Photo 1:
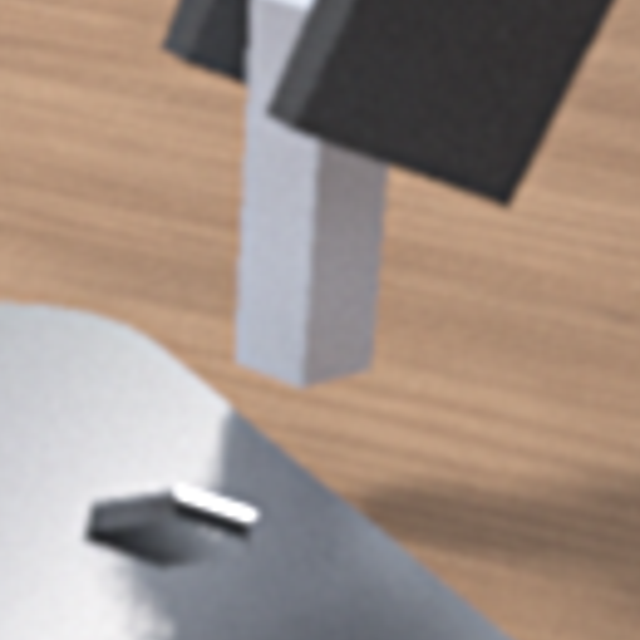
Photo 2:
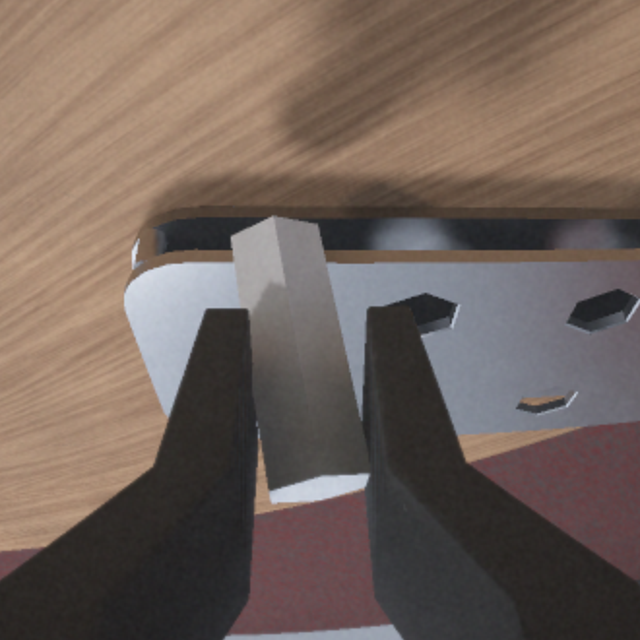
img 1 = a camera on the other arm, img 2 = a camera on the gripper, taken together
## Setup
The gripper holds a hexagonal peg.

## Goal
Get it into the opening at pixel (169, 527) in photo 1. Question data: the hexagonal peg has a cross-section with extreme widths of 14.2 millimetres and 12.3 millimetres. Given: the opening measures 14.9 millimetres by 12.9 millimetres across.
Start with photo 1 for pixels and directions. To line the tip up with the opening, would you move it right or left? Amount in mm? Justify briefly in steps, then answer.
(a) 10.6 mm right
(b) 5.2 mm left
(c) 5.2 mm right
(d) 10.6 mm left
Tip at (304, 344), opening at (169, 527)
Gap along the axis ≈ 3.4 mm
Pushed straight in, it lands at (302, 379)
Its miss has a component of 122.0 px right
Scale that way ≈ 11.54 px/mm
Offset = 122.0 / 11.54 = 10.6 mm
Answer: d
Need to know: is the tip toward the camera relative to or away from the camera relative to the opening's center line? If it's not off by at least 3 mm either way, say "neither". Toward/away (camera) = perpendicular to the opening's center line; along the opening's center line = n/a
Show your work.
Photo 1: tip at (304, 344), opening at (169, 527)
Photo 2: tip at (275, 244), opening at (419, 317)
Let g be the gap along the axis, d the offset away from photo 1's camera, and s the offset to the right in photo 1
s ≈ 10.6 mm
In photo 1 it looks 17.1 mm out along the axis: 0.91 g + 0.42 d - 0.01 s = 17.1
In photo 2 it looks -19.1 mm across the axis (right is positive): -0.77 d + 0.64 s = -19.1
Solving: g = 3.4 mm, d = 33.6 mm
Answer: Away
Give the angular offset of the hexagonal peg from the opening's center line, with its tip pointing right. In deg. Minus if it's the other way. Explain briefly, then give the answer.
Tip at (304, 344)
10 mm back along its center line: (311, 248)
If it were straight, that would be at (312, 239)
The difference has a component of 1.4 px left
At about 11.25 px/mm, that's 1.4 / 11.25 = 0.1 mm
Its back end leans asin(0.1 / 10) = 1° that way, so its tip points right
Answer: 1
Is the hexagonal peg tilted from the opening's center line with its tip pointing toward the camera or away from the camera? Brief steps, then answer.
If it were straight, the hexagonal peg would be seen about 69° from end-on
It's seen about 57° from end-on
Its back end leans 69 - 57 = 12° toward the camera, so its tip points away from the camera
Answer: Away
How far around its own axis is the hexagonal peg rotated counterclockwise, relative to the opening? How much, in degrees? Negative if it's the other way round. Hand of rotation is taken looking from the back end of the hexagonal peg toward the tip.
1
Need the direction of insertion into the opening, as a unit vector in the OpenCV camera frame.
[-0.04, 0.86, 0.51]
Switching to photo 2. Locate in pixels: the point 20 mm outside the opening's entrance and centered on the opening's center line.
(430, 420)
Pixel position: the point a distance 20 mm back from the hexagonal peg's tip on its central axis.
(298, 372)
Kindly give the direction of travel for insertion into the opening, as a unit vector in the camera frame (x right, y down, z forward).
[-0.01, -0.75, 0.66]
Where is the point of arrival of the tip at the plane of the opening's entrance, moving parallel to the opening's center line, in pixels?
(275, 226)
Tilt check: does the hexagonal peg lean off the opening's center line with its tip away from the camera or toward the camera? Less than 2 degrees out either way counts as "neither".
Toward
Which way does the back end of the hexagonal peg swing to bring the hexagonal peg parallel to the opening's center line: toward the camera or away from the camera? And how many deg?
7 degrees toward
